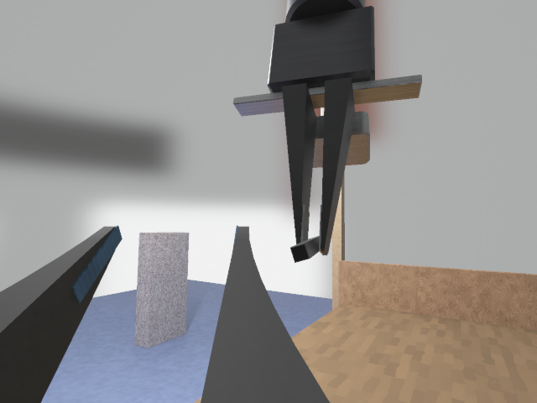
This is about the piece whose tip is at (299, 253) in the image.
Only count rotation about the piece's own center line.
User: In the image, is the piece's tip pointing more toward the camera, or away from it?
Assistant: toward
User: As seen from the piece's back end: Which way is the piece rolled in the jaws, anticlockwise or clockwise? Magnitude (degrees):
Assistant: clockwise, 18 degrees
